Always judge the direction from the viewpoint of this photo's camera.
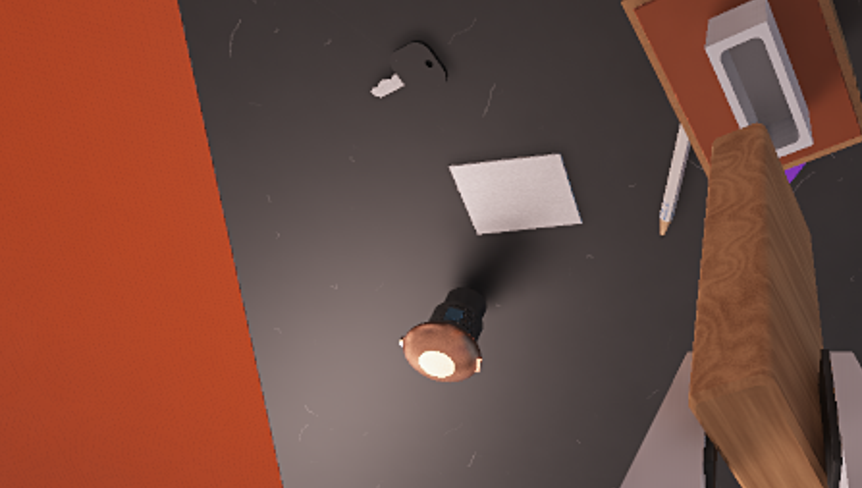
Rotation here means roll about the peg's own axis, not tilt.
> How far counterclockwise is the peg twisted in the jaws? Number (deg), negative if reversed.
22.5
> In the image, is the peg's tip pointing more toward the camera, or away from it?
Away
